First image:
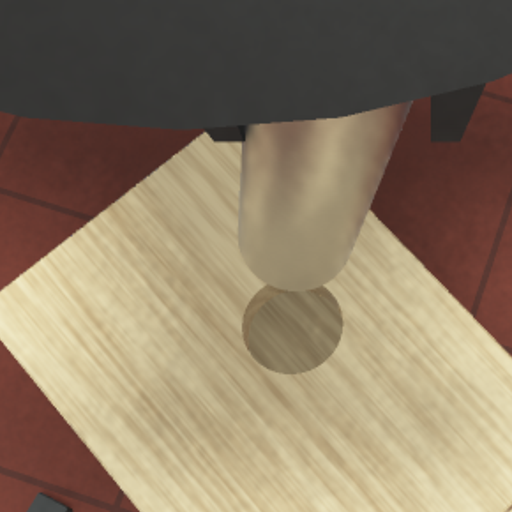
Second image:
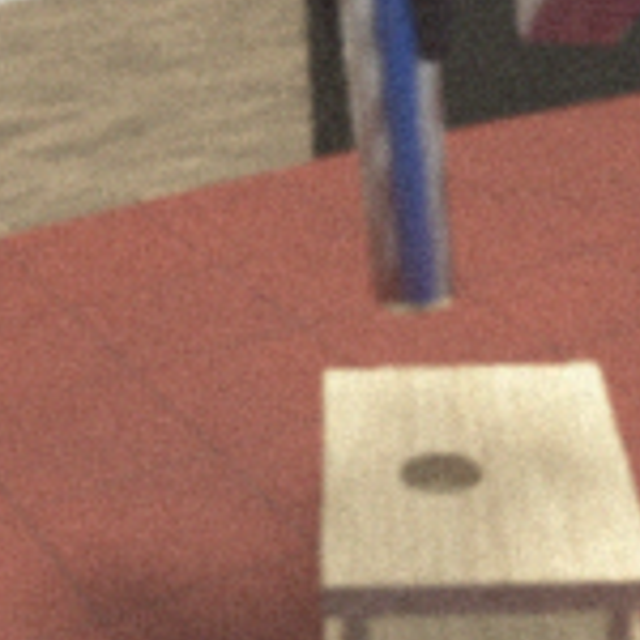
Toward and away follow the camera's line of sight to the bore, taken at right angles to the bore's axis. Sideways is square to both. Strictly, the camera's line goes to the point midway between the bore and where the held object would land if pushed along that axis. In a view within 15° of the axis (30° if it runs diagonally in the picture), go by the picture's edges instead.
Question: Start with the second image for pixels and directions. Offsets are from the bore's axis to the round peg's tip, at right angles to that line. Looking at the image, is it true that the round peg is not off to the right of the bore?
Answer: Yes
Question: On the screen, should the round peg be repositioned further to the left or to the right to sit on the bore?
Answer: It should be repositioned further to the right.
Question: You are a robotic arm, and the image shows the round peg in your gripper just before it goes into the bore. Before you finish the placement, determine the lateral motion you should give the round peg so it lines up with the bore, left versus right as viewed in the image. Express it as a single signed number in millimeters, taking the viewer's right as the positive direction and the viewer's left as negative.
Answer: +4.4 mm
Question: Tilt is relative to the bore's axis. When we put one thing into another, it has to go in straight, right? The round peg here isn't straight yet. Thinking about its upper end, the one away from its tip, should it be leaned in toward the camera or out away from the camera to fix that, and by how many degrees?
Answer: In toward the camera, 10 degrees.
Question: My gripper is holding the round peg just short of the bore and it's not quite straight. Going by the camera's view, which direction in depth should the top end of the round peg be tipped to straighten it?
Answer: Toward the camera
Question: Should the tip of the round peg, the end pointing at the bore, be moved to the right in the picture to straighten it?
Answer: No
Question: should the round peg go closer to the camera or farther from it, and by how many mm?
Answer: closer to the camera, 1.3 mm
